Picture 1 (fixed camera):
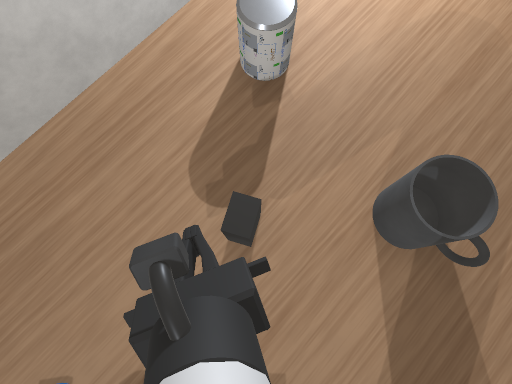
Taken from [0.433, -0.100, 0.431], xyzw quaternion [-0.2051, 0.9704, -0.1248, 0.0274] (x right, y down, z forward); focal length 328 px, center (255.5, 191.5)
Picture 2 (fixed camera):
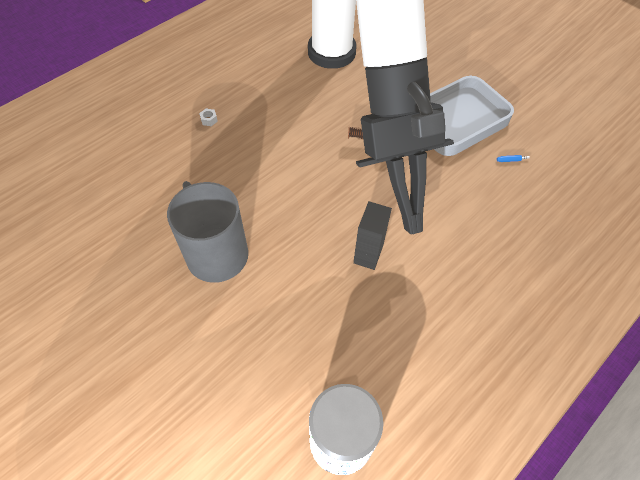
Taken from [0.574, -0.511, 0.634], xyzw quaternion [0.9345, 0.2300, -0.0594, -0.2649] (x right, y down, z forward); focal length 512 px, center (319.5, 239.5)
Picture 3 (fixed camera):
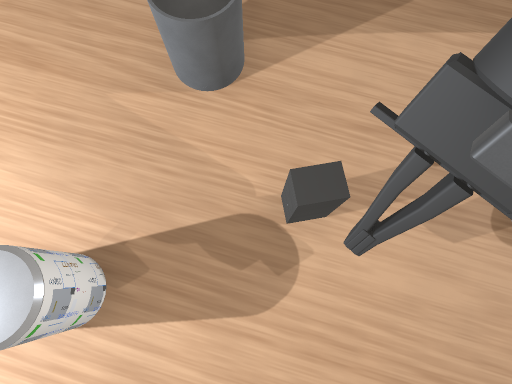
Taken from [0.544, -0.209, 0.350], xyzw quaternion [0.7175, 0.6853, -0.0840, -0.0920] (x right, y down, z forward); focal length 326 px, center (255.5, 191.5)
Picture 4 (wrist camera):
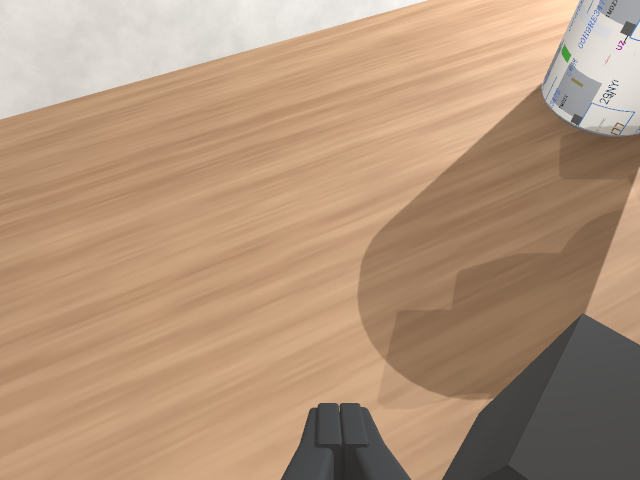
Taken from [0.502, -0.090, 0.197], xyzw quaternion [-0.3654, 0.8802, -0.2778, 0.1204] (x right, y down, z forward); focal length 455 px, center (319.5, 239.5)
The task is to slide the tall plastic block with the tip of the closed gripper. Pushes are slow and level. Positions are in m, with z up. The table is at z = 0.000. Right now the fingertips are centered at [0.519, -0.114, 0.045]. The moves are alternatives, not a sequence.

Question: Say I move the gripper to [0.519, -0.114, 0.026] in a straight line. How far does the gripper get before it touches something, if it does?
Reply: All the way

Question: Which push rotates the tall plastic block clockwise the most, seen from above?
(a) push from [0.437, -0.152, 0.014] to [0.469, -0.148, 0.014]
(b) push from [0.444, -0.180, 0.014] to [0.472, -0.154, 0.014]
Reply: (a)

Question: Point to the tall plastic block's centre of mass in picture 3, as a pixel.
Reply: [310, 196]
